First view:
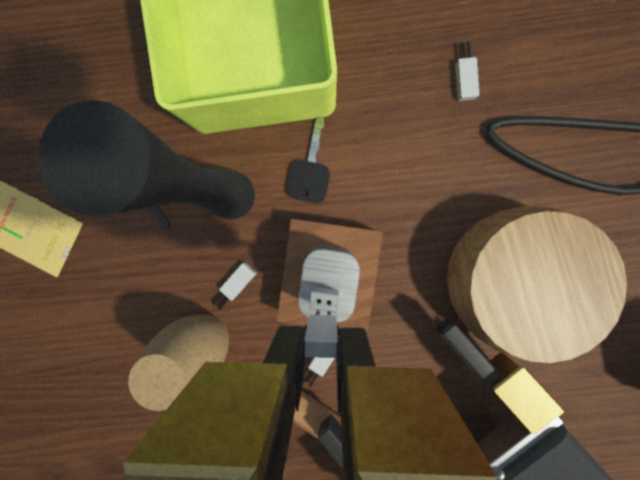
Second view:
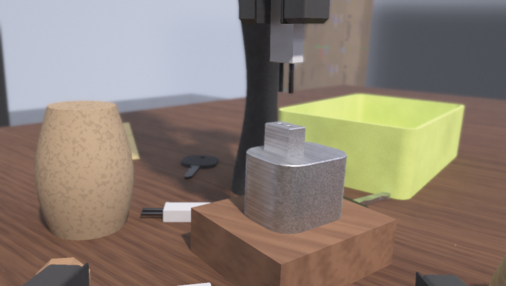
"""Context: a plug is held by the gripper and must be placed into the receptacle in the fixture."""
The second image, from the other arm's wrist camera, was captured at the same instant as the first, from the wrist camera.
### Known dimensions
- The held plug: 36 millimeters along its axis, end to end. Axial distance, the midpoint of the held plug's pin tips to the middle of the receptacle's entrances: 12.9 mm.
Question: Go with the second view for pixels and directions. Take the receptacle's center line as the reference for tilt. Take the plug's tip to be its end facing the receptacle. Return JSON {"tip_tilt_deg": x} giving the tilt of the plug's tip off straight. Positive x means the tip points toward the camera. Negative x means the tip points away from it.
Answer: {"tip_tilt_deg": -2}
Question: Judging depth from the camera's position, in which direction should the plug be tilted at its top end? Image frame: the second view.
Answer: Away from the camera's position
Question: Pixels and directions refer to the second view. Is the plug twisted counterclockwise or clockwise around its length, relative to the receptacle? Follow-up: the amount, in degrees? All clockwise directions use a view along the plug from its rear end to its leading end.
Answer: Counterclockwise, 7°
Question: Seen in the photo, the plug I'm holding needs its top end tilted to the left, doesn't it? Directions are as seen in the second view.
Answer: No
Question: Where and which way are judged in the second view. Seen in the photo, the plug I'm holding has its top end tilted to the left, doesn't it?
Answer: Yes
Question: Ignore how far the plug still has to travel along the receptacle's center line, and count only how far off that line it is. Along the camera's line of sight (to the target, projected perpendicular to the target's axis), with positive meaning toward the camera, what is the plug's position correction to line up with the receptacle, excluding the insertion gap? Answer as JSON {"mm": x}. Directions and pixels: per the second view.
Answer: {"mm": -1}
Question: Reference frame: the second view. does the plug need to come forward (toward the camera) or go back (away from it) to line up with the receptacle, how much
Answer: back, 1 mm
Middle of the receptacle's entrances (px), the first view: (323, 302)
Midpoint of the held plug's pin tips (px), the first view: (323, 312)
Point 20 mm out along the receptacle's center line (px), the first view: (322, 314)
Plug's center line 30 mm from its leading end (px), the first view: (321, 341)
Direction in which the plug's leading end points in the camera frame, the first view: [0.03, -0.10, 0.99]
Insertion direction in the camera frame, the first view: [0.03, -0.04, 1.00]
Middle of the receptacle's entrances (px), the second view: (285, 124)
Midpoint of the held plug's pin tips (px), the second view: (285, 92)
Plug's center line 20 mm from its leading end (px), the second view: (286, 39)
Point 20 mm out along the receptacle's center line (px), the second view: (288, 73)
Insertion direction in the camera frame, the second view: [-0.04, 0.97, 0.23]
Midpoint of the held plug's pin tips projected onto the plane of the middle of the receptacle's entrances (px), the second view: (283, 125)
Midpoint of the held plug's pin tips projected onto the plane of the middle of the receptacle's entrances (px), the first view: (324, 304)
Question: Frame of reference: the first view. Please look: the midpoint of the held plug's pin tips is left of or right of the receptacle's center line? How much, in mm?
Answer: 0 mm
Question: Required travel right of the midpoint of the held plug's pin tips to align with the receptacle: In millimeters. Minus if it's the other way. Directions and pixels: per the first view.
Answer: 0
